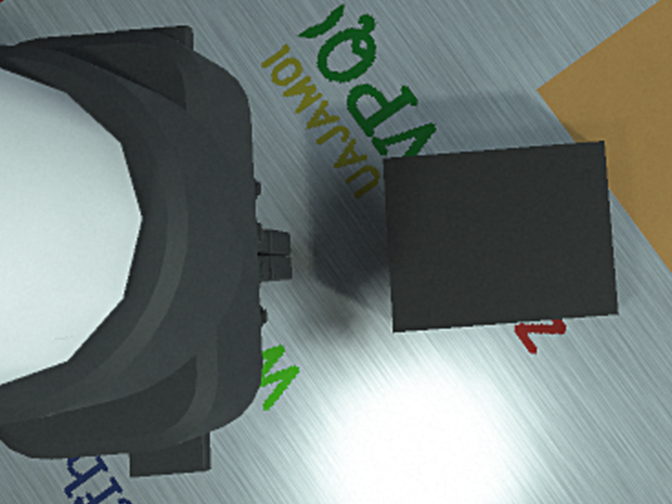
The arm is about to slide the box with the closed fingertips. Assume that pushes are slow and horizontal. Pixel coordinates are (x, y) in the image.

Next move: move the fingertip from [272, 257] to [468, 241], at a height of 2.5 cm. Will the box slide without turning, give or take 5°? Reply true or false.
true
